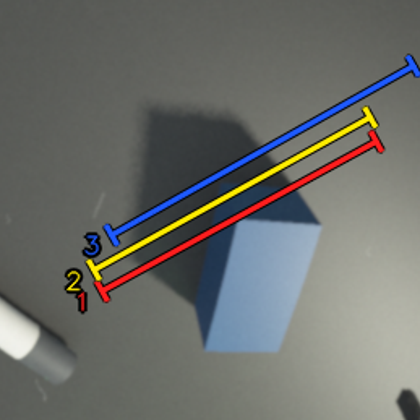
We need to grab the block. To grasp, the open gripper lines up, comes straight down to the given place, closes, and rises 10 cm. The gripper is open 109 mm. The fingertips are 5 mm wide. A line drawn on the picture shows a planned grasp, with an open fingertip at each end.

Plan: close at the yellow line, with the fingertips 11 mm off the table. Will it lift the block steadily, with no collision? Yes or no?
No
